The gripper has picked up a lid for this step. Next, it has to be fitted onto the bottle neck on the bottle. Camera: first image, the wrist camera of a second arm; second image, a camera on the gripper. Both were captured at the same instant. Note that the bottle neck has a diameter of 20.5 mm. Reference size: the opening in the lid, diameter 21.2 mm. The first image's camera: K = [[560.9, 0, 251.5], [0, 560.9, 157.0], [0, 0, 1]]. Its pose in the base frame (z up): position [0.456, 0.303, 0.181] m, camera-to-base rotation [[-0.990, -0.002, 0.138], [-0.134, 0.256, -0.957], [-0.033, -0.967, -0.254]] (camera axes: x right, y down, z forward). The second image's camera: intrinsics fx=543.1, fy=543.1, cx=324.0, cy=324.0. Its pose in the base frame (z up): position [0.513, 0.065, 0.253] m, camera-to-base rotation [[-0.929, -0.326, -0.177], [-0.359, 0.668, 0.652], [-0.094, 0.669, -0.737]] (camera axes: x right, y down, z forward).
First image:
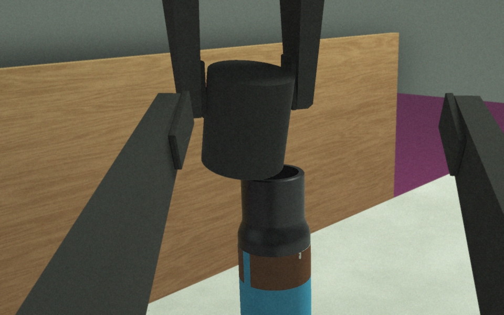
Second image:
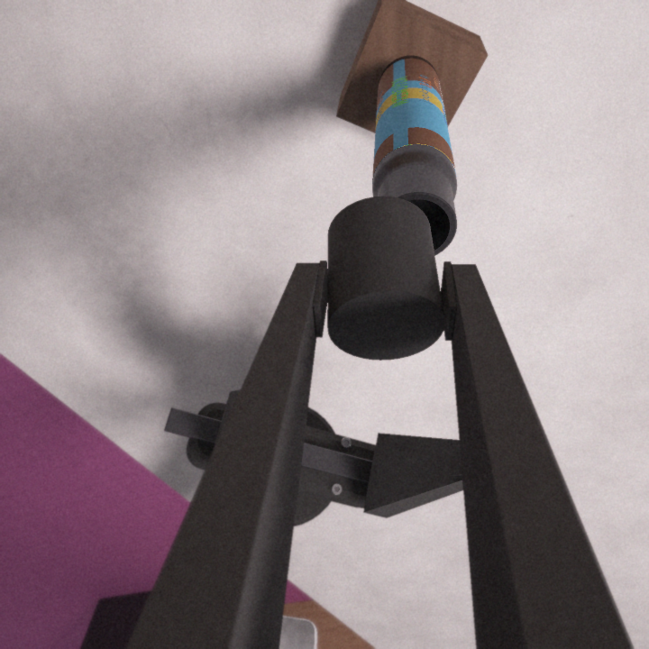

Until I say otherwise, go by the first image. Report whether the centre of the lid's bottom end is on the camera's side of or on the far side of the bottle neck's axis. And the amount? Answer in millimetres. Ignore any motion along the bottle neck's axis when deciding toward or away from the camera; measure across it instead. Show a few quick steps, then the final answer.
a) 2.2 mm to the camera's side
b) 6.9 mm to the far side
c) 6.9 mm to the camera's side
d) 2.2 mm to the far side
The first image: leading end at (242, 161), bottle neck at (272, 171)
The second image: leading end at (378, 235), bottle neck at (416, 228)
Let g be the gap along the axis, d the offset away from the first image's camera, and s the offset to the right in the first image
s ≈ -9.4 mm
In the first image it looks 3.4 mm out along the axis: 0.96 g + 0.28 d + 0.01 s = 3.4
In the second image it looks 0.9 mm out along the axis: 0.53 g - 0.78 d + 0.33 s = 0.9
Solving: g = 4.3 mm, d = -2.2 mm
Answer: a
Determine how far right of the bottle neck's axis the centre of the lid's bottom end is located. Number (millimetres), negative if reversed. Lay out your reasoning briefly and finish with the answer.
Leading end at (242, 161), bottle neck at (272, 171)
Gap along the axis ≈ 4.2 mm
Pushed straight on, it lands at (242, 174)
Its miss has a component of 29.6 px left
Scale that way ≈ 3.15 px/mm
Offset = 29.6 / 3.15 = 9.4 mm
Answer: -9.4
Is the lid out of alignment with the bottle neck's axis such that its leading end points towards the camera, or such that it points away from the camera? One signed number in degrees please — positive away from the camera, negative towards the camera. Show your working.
Leading end at (242, 161)
20 mm back along its center line: (248, 101)
If it were straight, that would be at (239, 98)
The difference has a component of 1.7 px towards the camera
At about 0.51 px/mm, that's 1.7 / 0.51 = 3.3 mm
Its tail end leans asin(3.3 / 20) = 9° that way, so its leading end points away from the camera
Answer: 9
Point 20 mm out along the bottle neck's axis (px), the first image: (270, 110)
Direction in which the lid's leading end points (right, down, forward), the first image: [-0.10, 0.91, 0.41]
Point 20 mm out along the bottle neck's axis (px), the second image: (419, 275)
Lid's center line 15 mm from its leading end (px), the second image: (382, 280)
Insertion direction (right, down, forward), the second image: [0.09, -0.67, 0.74]
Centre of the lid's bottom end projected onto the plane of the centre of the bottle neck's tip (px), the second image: (379, 226)
